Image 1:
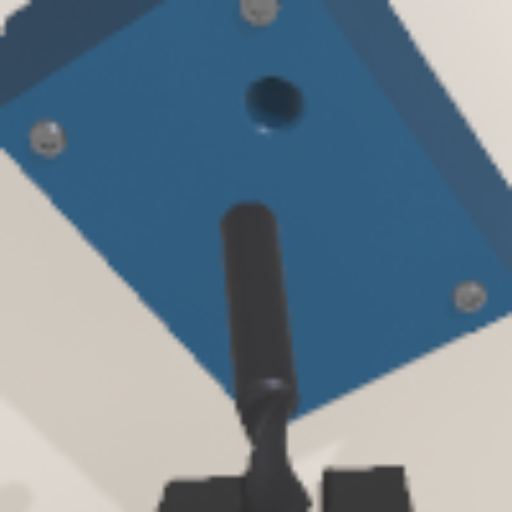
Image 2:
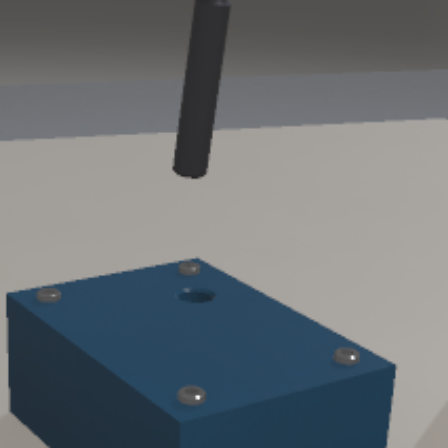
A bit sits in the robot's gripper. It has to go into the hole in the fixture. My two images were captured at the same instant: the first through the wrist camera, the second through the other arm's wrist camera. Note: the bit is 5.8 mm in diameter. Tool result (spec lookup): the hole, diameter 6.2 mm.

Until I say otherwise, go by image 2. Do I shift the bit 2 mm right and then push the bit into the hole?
No. Tilt the bit's rear end 5.5° left, pivoting on its leading end. Then make that move, and push it straight in.
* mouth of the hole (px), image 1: (272, 105)
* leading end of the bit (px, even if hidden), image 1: (248, 222)
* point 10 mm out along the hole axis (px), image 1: (270, 156)
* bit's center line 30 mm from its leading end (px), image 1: (268, 417)
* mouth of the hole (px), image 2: (195, 295)
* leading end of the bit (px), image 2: (189, 174)
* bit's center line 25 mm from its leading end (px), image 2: (210, 21)
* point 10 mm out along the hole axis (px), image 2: (197, 240)
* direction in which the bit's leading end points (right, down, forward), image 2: [-0.13, 0.90, 0.42]
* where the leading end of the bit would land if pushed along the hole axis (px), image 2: (184, 295)
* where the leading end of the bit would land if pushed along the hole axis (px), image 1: (255, 107)
